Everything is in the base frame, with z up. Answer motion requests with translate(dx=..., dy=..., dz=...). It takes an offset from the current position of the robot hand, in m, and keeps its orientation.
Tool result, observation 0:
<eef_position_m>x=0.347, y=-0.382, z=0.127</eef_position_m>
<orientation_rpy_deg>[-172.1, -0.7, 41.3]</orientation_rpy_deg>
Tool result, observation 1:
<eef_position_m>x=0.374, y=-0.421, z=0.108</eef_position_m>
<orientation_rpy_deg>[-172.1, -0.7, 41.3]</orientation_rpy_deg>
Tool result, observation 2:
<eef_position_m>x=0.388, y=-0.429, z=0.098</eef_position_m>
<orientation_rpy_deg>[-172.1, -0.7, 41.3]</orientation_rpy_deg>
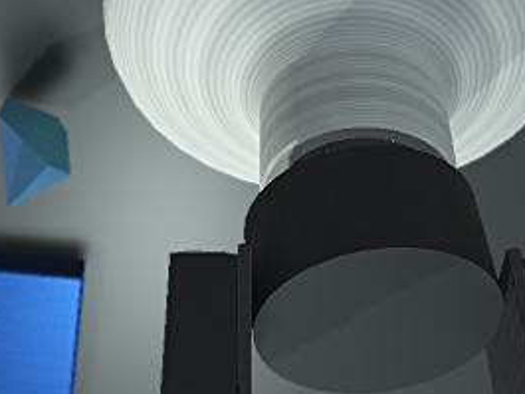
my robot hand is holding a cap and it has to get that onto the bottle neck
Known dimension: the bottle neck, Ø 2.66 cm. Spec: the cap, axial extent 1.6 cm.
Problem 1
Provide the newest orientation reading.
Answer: [-172.1, -0.7, 41.3]

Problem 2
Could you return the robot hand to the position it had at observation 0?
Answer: translate(dx=-0.041, dy=0.047, dz=0.029)
